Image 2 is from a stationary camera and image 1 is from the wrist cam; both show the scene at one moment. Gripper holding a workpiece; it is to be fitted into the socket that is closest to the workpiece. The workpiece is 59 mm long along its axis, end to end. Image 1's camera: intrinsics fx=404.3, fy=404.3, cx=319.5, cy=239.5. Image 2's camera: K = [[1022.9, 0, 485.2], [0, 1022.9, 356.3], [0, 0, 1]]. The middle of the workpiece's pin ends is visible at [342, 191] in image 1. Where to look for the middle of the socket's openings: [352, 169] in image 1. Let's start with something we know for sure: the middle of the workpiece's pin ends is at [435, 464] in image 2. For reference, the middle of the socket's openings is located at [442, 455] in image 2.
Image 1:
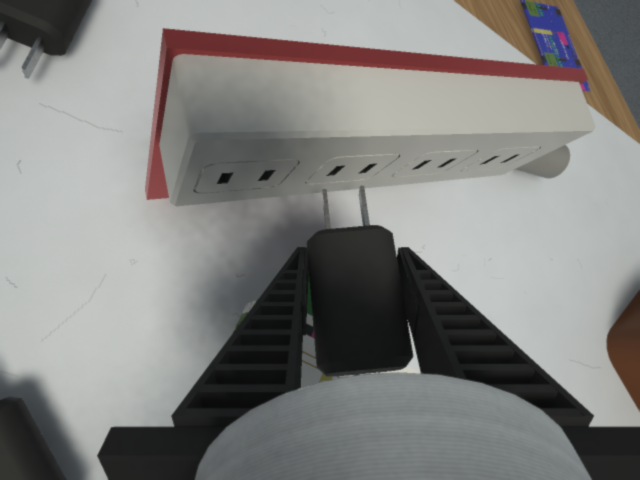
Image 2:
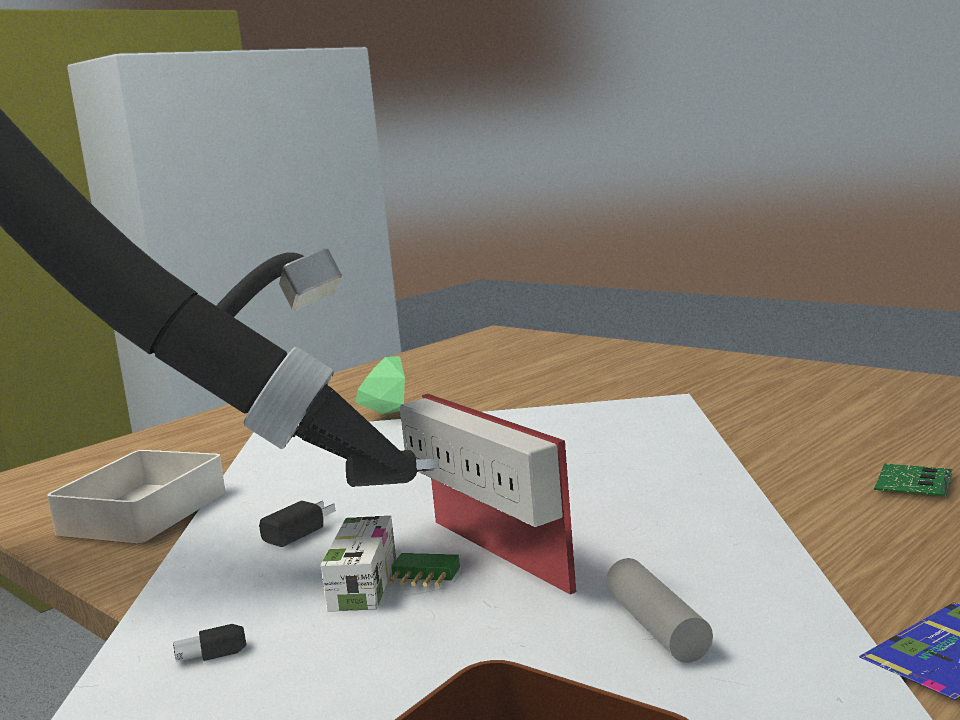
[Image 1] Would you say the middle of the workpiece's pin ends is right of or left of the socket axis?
left

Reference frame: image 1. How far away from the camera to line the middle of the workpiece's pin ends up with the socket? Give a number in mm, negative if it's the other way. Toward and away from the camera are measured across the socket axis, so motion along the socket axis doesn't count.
-4.0

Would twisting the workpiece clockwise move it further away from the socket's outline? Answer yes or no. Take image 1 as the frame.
No

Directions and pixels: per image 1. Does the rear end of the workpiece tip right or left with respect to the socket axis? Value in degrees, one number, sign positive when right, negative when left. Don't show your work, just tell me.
-6

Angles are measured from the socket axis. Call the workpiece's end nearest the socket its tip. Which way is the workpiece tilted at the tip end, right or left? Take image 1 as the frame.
Right

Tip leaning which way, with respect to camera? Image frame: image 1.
Away from the camera.

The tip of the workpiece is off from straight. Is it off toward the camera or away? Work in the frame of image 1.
away
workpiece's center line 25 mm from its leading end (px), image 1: [351, 259]
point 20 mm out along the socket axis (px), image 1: [367, 226]
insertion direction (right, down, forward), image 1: [-0.24, -0.96, 0.16]
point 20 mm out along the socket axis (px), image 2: [417, 462]
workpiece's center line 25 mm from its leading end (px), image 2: [400, 467]
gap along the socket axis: 5.3 mm
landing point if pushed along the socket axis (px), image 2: [442, 462]
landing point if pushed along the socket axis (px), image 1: [339, 176]
